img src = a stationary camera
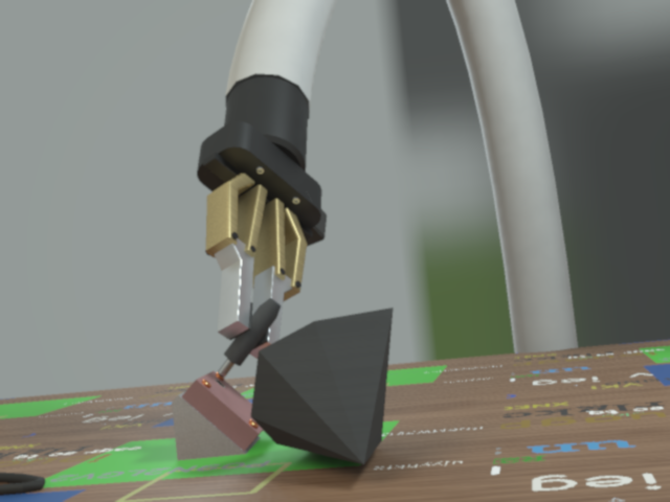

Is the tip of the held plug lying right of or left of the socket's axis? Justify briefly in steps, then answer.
Tip at (220, 375), socket at (220, 383)
Gap along the axis ≈ 3.7 mm
Pushed straight in, it lands at (216, 379)
Its miss has a component of 5.0 px left
Scale that way ≈ 1.76 px/mm
Offset = 5.0 / 1.76 = 2.8 mm
Answer: Left
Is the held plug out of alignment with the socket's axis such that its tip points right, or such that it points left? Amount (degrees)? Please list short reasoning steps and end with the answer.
Tip at (220, 375)
50 mm back along its center line: (273, 305)
If it were straight, that would be at (277, 308)
The difference has a component of 4.7 px left
At about 1.76 px/mm, that's 4.7 / 1.76 = 2.7 mm
Its rear end leans asin(2.7 / 50) = 3° that way, so its tip points right
Answer: Right, 3°
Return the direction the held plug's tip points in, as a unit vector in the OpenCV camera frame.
[-0.60, 0.80, 0.03]
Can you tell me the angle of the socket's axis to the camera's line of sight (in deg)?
79°
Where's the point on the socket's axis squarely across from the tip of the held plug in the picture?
(224, 378)
